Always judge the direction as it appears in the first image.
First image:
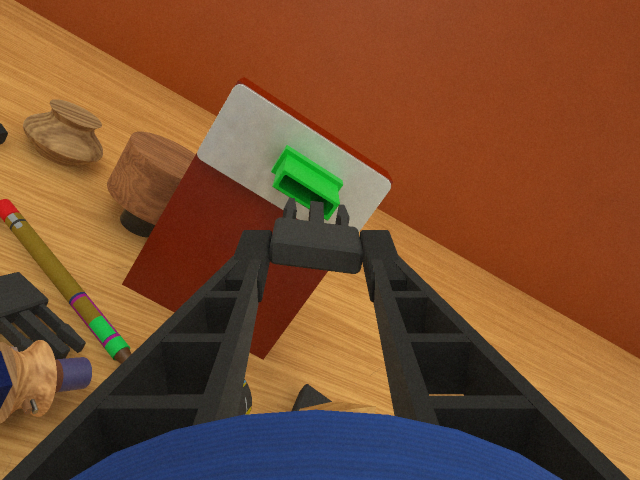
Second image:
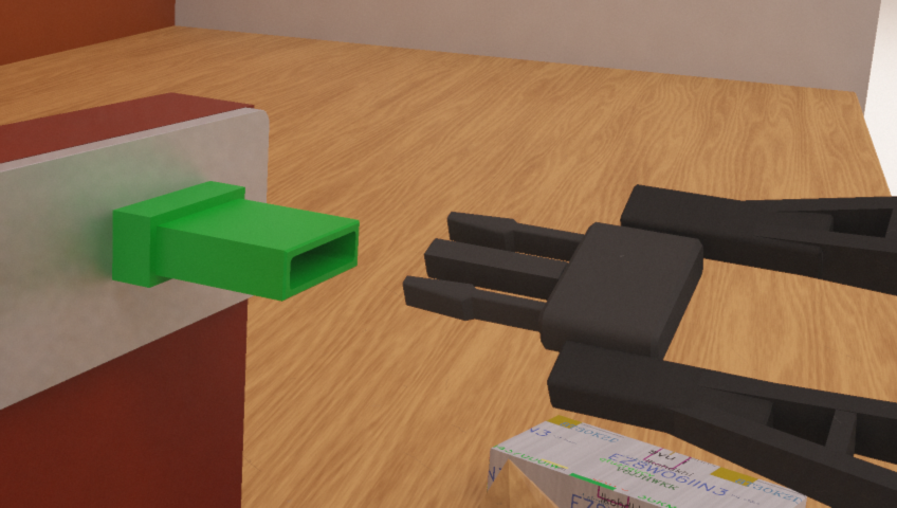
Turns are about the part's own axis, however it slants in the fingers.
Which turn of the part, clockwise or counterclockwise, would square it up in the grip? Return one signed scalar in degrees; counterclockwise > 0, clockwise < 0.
8
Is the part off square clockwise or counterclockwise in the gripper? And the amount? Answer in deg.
8° clockwise
